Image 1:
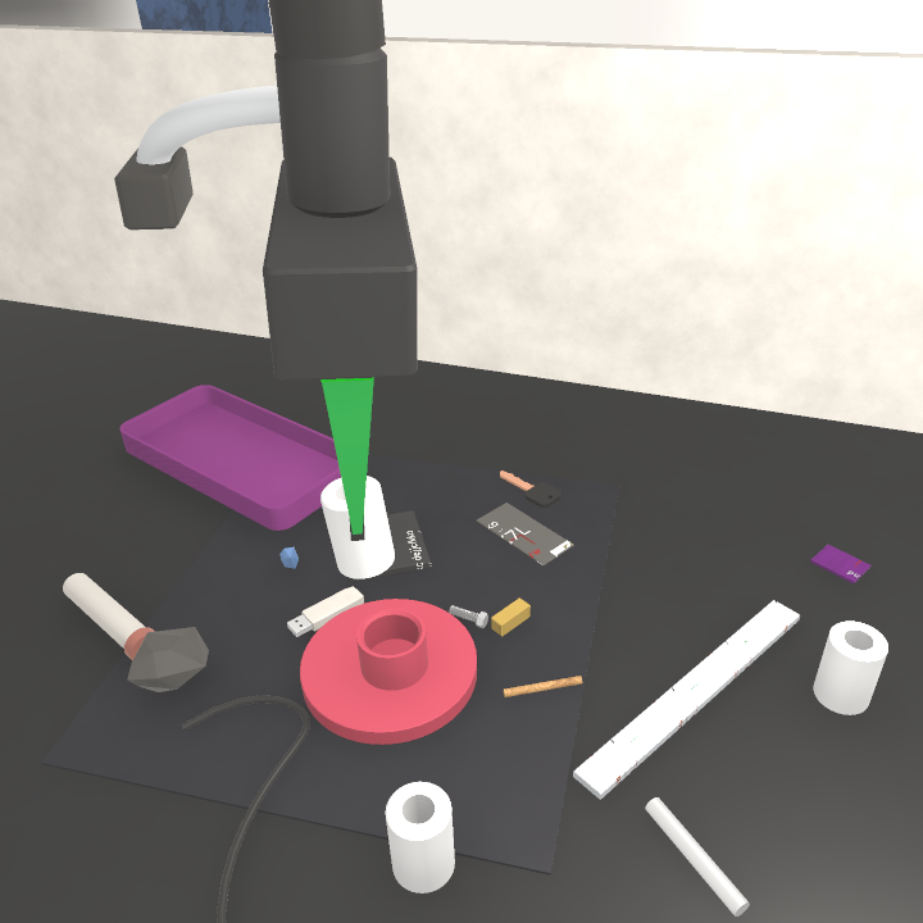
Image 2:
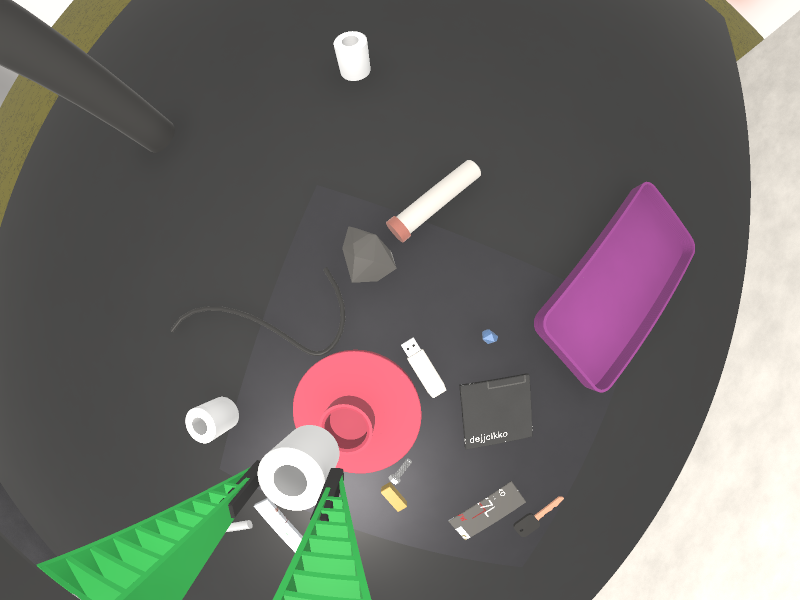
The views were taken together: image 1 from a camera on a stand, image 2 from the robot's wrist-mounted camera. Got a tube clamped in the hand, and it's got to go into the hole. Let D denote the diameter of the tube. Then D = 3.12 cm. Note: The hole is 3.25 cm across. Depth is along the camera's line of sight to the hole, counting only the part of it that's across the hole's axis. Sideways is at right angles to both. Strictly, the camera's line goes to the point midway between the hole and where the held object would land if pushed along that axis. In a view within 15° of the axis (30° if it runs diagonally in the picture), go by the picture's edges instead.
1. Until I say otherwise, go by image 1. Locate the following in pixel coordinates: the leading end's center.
(366, 559)

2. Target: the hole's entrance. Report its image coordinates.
(391, 632)

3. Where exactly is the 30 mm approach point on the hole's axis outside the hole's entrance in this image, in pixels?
(387, 594)

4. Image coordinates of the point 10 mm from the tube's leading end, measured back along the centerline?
(362, 545)

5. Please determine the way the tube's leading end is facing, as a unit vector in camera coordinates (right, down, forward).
[0.12, 0.82, 0.55]

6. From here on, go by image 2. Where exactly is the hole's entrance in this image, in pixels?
(345, 430)

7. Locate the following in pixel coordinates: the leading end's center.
(312, 451)

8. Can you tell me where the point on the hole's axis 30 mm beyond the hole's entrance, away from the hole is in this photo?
(338, 444)

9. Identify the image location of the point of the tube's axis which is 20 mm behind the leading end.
(303, 462)

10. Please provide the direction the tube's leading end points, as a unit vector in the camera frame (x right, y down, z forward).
[-0.01, 0.13, 0.99]

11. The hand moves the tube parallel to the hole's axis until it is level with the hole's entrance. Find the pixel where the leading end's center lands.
(333, 418)

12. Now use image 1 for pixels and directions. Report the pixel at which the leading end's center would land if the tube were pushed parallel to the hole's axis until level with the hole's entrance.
(376, 644)

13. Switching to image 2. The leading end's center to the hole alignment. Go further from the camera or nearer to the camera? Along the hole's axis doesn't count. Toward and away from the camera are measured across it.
further

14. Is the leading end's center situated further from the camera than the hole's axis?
no

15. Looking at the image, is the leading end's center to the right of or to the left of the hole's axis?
left

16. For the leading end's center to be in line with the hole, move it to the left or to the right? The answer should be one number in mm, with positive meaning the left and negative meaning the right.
-11.7

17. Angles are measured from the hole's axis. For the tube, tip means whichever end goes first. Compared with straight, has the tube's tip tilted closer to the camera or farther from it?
Farther from the camera.

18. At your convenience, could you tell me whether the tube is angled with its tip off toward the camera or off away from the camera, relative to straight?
Away
